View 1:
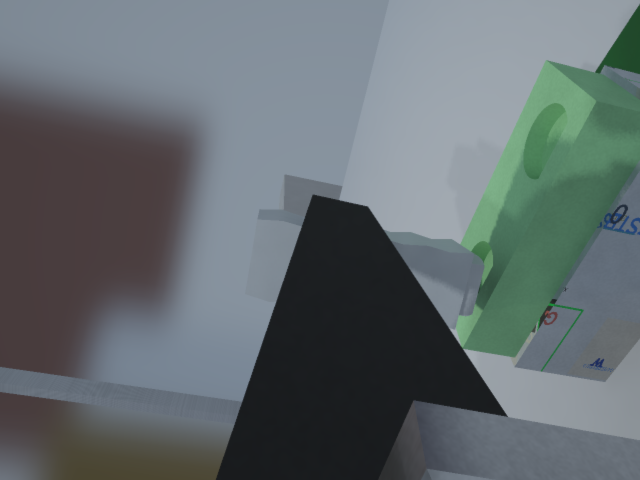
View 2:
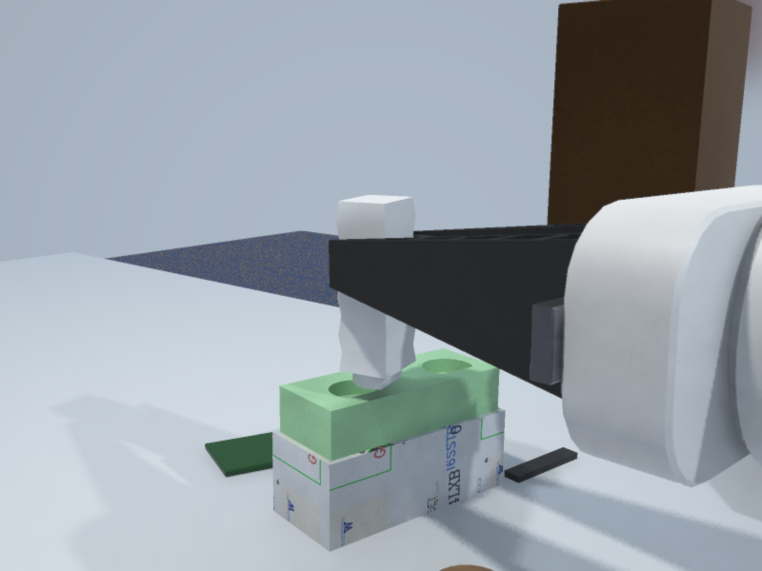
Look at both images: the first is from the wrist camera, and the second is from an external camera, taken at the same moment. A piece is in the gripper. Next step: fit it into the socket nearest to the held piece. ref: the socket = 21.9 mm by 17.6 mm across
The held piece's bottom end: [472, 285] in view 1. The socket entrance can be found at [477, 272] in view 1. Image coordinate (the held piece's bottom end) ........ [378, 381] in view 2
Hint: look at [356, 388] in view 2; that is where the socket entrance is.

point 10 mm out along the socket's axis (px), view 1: [449, 267]
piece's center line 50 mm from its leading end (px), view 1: [316, 260]
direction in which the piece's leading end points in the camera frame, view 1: [0.98, 0.16, 0.13]
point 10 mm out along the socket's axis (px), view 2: [356, 364]
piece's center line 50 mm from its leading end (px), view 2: [376, 251]
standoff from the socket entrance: 5.6 mm
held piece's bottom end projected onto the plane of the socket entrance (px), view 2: [378, 395]
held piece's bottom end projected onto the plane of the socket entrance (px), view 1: [488, 288]
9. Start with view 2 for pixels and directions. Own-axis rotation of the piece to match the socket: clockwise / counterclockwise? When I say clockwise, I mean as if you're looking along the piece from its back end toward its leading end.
clockwise
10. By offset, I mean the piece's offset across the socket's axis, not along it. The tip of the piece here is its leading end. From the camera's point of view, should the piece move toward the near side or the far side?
Toward the far side.
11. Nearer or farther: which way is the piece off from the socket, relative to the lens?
Nearer
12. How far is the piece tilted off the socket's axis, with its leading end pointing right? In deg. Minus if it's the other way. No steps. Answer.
1
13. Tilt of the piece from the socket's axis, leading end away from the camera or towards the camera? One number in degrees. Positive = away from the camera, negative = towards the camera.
1
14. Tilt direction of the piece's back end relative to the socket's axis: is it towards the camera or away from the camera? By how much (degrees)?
towards, 1°
